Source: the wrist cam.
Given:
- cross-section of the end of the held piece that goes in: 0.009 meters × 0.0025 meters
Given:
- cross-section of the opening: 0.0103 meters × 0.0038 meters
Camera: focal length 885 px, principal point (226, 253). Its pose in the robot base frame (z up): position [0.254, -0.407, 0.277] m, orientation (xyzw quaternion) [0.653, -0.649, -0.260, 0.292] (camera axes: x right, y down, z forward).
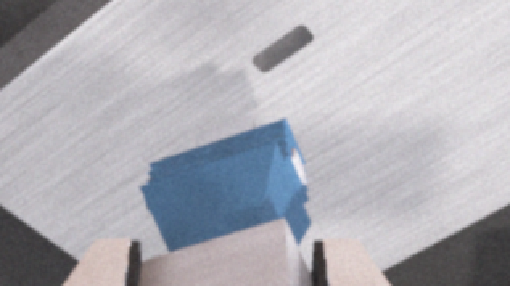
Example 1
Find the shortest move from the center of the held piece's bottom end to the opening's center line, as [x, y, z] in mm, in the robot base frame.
[7.0, -8.9, 0.0]
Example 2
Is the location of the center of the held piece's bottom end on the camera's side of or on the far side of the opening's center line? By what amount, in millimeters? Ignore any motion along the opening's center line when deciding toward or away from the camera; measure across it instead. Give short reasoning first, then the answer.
Tip at (226, 130), opening at (282, 49)
Gap along the axis ≈ 11.0 mm
Pushed straight in, it lands at (224, 87)
Its miss has a component of 31.0 px away from the camera
Scale that way ≈ 5.35 px/mm
Offset = 31.0 / 5.35 = 5.8 mm
=> far side, 5.8 mm
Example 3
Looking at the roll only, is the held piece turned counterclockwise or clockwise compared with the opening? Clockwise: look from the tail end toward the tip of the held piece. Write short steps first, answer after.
Across its tip, its midline runs from (200, 138) to (253, 121)
Matched to the opening, that would run from (205, 144) to (249, 115)
So it's rolled about 17° clockwise
=> clockwise
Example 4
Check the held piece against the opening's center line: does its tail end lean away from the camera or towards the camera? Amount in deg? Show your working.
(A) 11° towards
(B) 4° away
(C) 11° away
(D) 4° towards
If it were straight, the held piece would be seen about 38° from end-on
It's seen about 34° from end-on
Its tail end leans 38 - 34 = 4° towards the camera, so its tip points away from the camera
=> D
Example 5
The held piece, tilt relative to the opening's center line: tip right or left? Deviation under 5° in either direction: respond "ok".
ok
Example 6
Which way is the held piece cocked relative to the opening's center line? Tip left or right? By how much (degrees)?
right, 2°
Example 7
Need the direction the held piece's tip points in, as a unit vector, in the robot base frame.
[-0.07, -0.04, -1.00]
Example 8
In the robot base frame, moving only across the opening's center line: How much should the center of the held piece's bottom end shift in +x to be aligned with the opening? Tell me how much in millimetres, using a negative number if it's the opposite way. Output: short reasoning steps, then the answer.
Move right ≈ 9.8 mm, along [0.13, -0.99, 0.00]
Move away from the camera ≈ -5.8 mm, along [-0.99, -0.13, 0.00]
x: 9.8 × 0.13 + -5.8 × -0.99 = 7.0 mm
=> 7.0
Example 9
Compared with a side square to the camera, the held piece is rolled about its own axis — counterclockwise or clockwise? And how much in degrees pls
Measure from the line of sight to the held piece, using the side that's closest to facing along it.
counterclockwise, 22°
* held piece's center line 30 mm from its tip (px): (226, 264)
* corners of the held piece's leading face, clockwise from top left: (197, 132), (250, 114), (256, 127), (203, 144)
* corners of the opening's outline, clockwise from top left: (248, 59), (302, 22), (316, 38), (263, 75)
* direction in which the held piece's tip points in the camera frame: [0.00, -0.67, 0.74]
